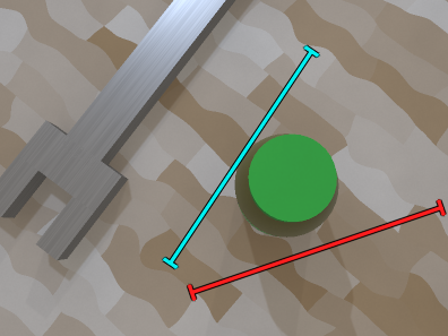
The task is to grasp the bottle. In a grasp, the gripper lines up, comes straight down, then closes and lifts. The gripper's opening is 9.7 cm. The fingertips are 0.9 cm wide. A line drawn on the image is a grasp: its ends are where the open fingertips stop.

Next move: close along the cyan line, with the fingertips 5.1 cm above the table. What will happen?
It slips out as the fingers close.
